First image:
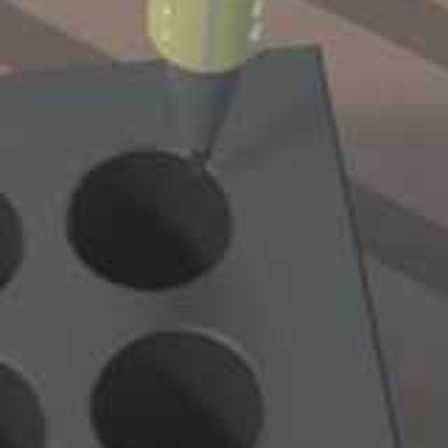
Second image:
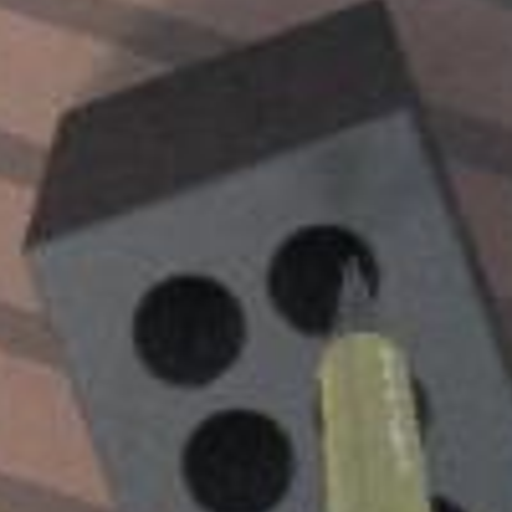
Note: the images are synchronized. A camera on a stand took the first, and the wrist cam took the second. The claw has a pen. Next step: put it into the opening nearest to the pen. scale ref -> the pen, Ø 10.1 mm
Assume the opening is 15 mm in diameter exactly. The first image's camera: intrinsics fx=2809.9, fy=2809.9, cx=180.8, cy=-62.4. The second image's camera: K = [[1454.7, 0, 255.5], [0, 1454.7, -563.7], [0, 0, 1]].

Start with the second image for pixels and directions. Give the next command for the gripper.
Move the pen 4 mm left and 4 mm to the far side. Then guide it straight in.
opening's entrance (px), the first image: (150, 216)
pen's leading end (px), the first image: (198, 171)
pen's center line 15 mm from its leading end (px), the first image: (204, 78)
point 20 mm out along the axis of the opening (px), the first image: (155, 93)
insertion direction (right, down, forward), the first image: [-0.03, 0.61, 0.79]
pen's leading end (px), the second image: (351, 261)
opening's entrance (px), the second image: (324, 282)
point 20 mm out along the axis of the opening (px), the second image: (331, 379)
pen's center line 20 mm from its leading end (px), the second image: (362, 357)
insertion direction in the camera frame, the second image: [0.00, 0.00, 1.00]
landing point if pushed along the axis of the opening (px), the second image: (350, 250)
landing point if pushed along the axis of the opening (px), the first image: (197, 186)
